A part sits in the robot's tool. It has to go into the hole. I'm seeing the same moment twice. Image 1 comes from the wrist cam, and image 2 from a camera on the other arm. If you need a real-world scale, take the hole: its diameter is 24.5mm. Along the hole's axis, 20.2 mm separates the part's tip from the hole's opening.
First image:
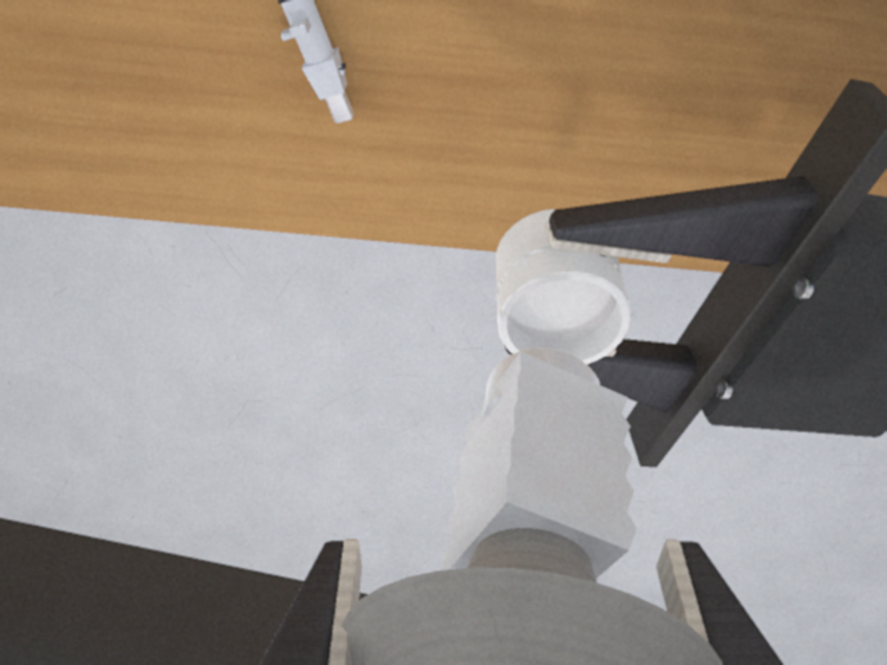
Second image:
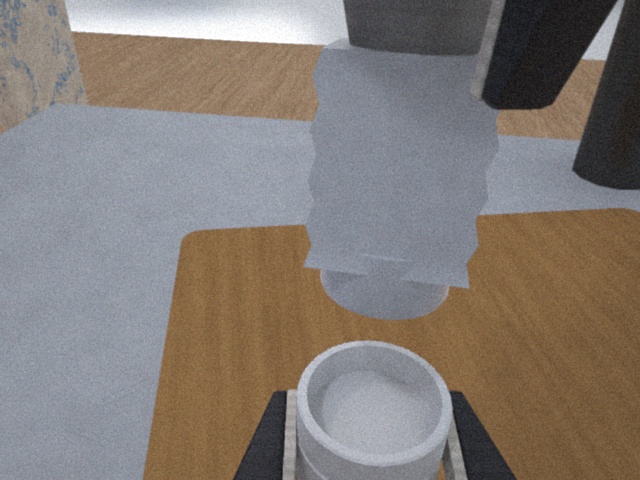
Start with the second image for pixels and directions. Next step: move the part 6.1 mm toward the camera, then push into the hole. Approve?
No. Swing the part's rear end 8° toward the camera, pivoting on its tip. Then make that move, and push it straight in.
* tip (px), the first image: [543, 388]
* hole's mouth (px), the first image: [563, 324]
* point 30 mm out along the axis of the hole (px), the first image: [578, 435]
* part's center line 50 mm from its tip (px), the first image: [526, 640]
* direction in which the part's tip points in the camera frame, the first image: [0.15, -0.63, 0.76]
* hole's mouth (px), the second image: [374, 394]
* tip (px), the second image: [383, 285]
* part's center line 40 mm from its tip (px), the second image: [415, 31]
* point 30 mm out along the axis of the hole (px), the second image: [389, 259]
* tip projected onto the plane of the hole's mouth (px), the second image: [373, 368]
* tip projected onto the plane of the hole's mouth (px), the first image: [537, 317]
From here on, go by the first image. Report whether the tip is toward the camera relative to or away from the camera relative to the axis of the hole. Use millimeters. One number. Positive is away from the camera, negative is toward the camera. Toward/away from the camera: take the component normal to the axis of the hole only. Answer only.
-2.9
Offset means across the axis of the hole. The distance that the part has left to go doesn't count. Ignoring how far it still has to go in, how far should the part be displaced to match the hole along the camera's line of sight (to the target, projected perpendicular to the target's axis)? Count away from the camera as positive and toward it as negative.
+2.9 mm
